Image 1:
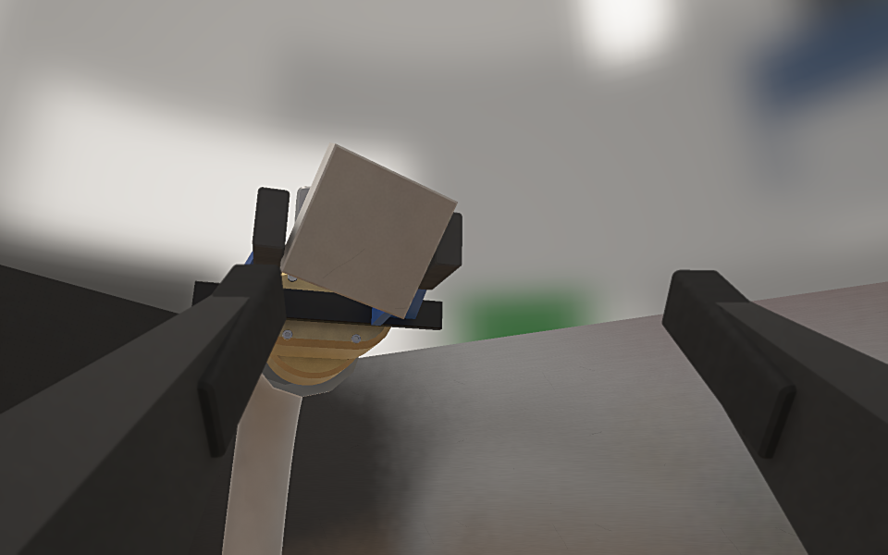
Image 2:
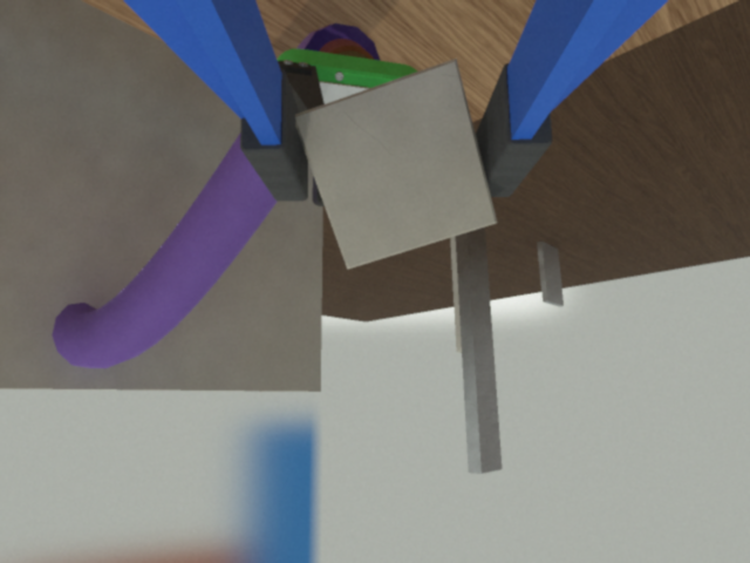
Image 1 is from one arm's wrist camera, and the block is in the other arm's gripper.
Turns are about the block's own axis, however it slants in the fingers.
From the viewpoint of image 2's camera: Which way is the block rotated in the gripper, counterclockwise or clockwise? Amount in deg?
Counterclockwise, 17°
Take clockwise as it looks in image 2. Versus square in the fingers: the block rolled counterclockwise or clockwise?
Counterclockwise
